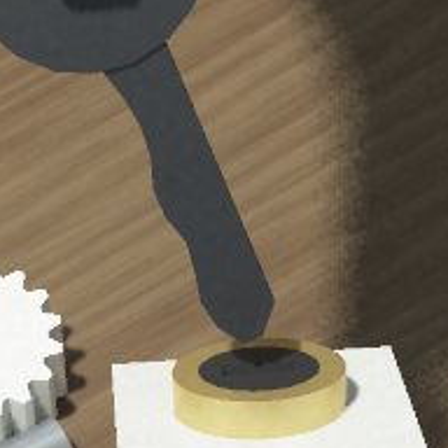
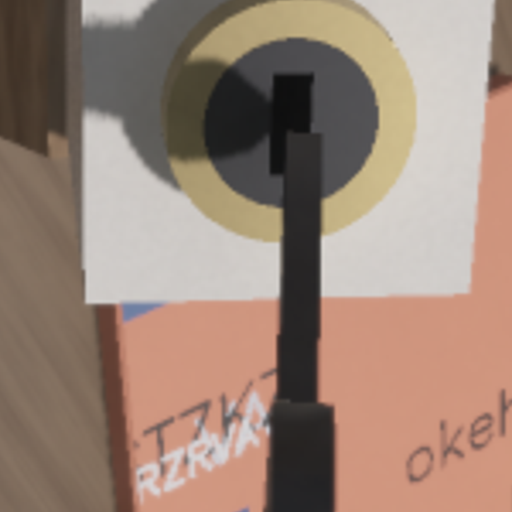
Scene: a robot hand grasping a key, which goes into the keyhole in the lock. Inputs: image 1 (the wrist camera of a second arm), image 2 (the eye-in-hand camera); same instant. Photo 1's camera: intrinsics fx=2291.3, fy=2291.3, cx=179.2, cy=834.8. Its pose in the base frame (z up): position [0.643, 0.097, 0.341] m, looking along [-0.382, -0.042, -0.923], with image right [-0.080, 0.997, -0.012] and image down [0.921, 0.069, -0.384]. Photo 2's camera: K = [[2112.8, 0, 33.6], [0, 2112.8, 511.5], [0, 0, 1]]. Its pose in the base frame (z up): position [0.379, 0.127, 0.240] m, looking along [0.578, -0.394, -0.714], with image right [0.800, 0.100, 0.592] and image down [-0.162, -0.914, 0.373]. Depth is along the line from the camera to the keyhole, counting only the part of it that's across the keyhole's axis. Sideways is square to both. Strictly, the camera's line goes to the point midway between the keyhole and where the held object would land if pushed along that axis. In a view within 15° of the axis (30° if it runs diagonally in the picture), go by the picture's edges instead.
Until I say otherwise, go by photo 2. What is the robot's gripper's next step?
Tilt the key's tail end 15° right and 17° to the near side, pivoting on its tip. Move the key 0.7 mm to the near side. Then slide it straight in.
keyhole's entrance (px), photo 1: [258, 368]
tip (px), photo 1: [252, 337]
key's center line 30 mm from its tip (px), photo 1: [142, 80]
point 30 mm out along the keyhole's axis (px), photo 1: [250, 98]
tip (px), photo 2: [302, 147]
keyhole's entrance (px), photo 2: [291, 124]
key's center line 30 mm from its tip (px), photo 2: [295, 433]
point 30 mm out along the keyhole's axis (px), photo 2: [349, 268]
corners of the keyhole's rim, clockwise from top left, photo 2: [272, 73], [313, 72], [309, 174], [269, 175]
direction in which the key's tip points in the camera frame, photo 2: [0.10, -0.75, 0.65]
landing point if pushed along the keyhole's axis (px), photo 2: [296, 131]
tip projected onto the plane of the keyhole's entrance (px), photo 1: [253, 370]
